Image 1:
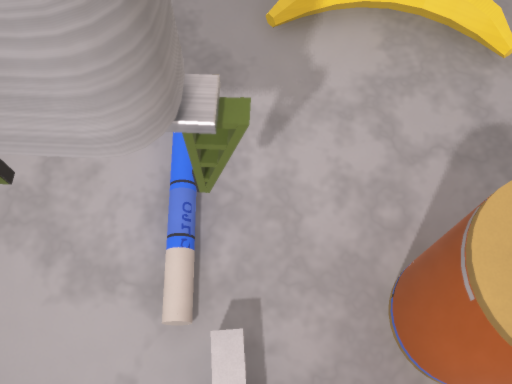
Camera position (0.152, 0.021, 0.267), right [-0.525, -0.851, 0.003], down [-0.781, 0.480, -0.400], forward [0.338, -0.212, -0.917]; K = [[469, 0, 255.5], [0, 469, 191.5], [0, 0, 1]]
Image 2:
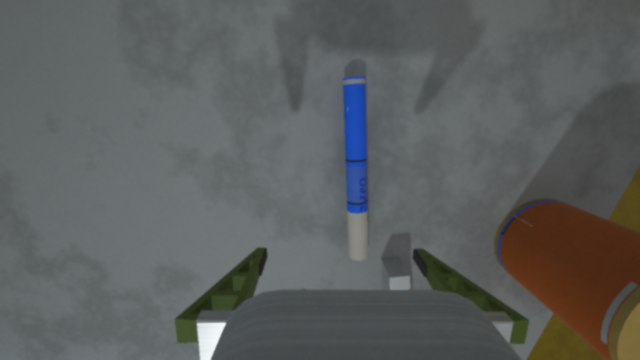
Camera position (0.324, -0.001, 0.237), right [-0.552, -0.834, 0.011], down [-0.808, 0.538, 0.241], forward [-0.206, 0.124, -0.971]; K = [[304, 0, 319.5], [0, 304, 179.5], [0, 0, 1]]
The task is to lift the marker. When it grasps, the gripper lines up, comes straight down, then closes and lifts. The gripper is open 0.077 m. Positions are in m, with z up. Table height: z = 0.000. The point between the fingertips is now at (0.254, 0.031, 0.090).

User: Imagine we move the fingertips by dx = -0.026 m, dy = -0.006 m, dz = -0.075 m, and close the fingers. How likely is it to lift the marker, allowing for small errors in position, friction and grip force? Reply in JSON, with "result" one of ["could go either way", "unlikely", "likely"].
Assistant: {"result": "unlikely"}
